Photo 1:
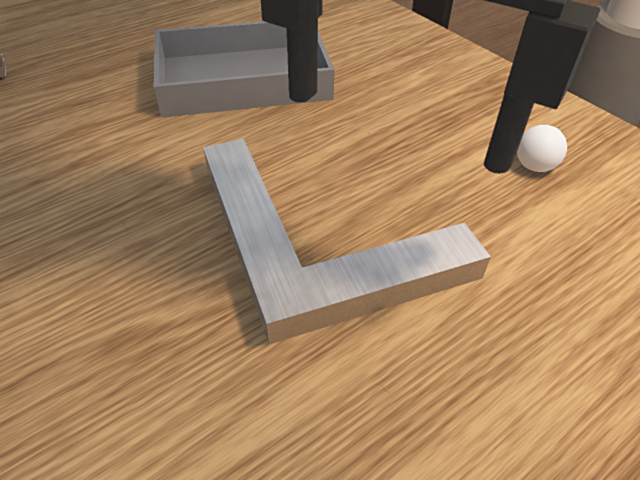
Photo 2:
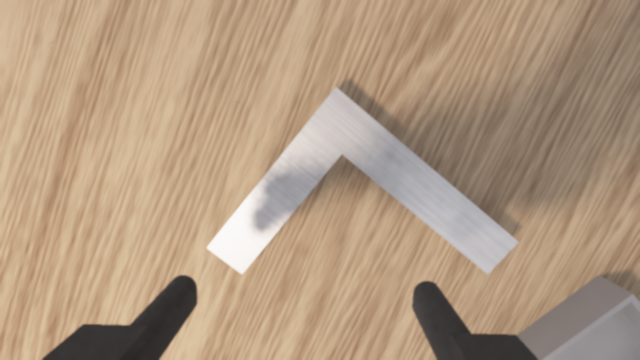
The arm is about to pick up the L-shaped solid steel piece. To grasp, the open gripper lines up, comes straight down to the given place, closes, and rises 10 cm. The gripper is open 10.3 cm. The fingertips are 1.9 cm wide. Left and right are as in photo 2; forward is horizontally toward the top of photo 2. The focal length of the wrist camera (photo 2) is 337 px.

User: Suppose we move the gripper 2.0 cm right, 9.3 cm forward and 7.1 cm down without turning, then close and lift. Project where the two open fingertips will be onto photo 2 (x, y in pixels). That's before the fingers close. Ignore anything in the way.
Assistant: [260, 104] and [420, 107]

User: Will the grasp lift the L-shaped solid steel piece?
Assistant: No

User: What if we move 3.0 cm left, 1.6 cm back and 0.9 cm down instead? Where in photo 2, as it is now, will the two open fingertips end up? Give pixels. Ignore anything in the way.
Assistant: [149, 312] and [348, 317]

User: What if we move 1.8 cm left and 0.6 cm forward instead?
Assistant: [160, 281] and [375, 286]

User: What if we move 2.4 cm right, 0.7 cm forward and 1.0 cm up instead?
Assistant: [241, 288] and [471, 294]
